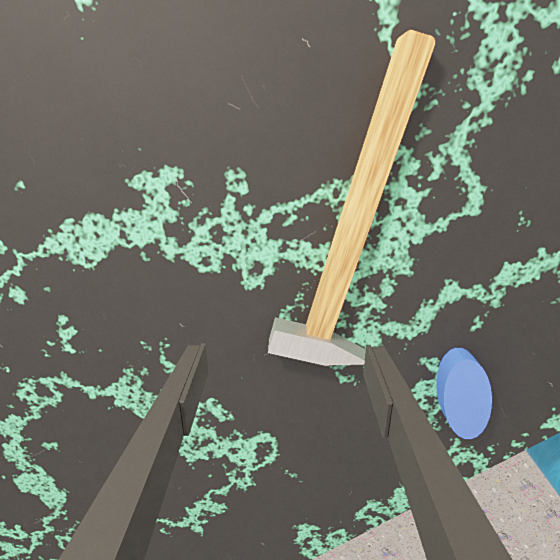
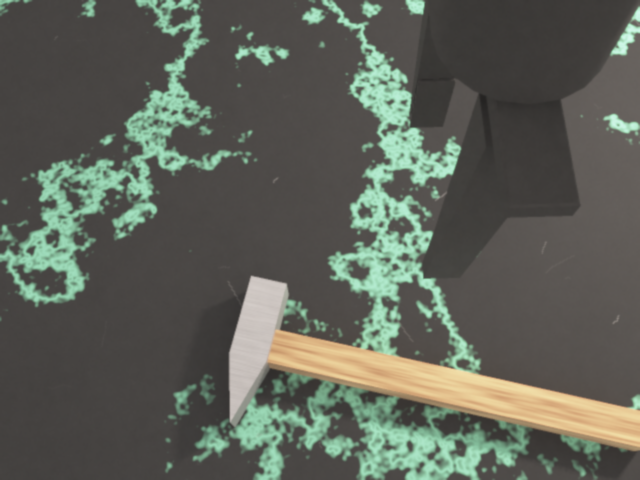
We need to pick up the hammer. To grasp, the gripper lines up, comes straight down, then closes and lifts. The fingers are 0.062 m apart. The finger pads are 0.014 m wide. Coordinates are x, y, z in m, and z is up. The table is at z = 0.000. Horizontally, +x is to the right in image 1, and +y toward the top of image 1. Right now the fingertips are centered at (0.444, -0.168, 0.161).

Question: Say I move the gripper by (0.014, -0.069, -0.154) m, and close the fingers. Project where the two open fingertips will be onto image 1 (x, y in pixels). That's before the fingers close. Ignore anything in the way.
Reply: (265, 321) and (338, 322)

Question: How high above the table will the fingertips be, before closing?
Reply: 0.007 m

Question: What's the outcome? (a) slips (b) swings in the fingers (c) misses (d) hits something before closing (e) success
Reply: e

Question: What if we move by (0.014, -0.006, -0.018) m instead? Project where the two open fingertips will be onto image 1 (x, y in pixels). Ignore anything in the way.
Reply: (246, 347) and (386, 347)

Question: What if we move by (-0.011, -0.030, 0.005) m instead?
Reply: (184, 426) and (334, 427)

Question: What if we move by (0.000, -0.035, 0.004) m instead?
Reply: (211, 434) and (358, 435)

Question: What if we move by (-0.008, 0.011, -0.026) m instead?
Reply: (198, 304) and (336, 304)

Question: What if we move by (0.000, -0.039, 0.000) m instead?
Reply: (214, 433) and (356, 434)

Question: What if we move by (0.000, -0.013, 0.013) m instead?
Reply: (203, 407) and (368, 409)

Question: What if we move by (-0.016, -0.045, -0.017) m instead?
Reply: (188, 415) and (316, 416)

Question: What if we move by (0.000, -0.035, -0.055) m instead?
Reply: (230, 354) and (340, 355)
